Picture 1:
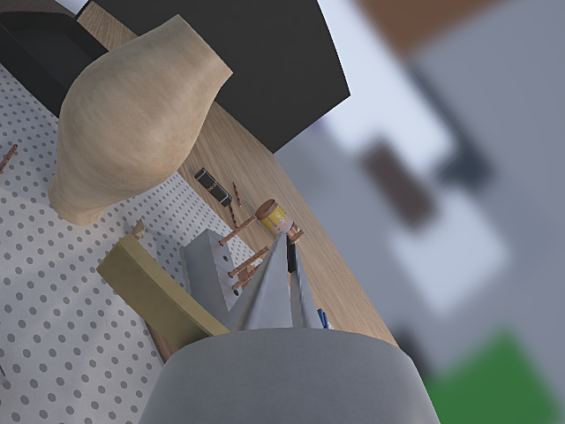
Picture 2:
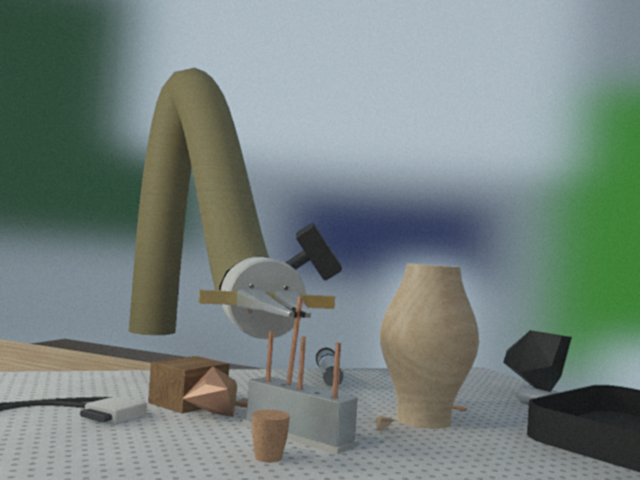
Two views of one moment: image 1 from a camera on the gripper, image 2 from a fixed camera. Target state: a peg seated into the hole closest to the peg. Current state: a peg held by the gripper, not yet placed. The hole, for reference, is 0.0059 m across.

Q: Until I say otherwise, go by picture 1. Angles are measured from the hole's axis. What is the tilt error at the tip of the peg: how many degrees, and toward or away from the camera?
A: 2.8° toward the camera
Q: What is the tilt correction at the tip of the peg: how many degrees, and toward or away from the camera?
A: 2.8° away from the camera
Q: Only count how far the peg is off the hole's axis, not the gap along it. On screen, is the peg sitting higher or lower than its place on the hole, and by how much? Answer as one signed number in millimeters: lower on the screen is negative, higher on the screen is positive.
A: +3.7 mm
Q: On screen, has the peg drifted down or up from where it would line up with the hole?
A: Up
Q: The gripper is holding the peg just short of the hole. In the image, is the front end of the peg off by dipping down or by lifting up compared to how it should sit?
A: down
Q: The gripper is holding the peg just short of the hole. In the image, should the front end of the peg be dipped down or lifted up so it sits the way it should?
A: up
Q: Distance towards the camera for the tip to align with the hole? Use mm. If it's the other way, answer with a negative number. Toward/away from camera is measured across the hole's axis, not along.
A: -1.6
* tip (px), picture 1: (232, 288)
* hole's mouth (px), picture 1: (236, 292)
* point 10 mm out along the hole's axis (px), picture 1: (245, 286)
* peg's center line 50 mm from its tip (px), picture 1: (282, 248)
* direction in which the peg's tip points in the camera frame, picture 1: [-0.75, 0.65, 0.15]
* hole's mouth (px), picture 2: (283, 384)
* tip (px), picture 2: (288, 384)
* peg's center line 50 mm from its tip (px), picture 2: (297, 321)
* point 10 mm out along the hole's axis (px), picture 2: (284, 372)
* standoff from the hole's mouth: 0.2 mm
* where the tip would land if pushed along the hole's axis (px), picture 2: (288, 385)
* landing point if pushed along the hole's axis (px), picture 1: (232, 289)
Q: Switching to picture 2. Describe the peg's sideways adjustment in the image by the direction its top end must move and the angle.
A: Left, 3.8°
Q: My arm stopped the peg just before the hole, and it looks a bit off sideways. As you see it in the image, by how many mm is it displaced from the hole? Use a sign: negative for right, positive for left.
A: -3.9 mm
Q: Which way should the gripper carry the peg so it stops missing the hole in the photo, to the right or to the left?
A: It should carry it to the left.
